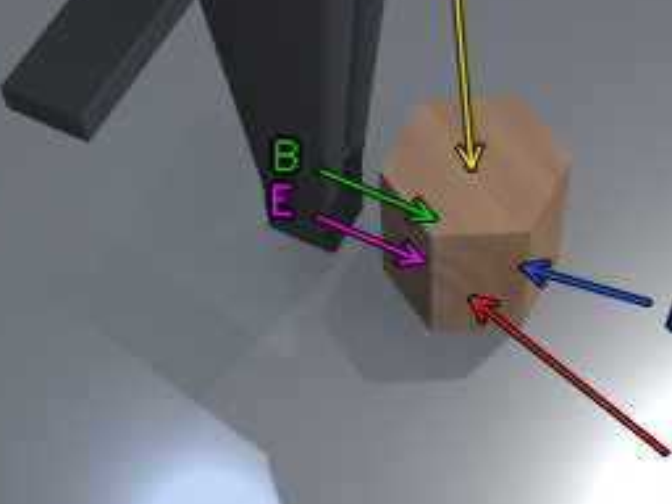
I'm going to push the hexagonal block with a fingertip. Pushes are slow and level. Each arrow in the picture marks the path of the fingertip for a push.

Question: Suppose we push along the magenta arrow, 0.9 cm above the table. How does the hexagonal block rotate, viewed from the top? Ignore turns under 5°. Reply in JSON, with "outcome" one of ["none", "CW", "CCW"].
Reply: {"outcome": "CCW"}
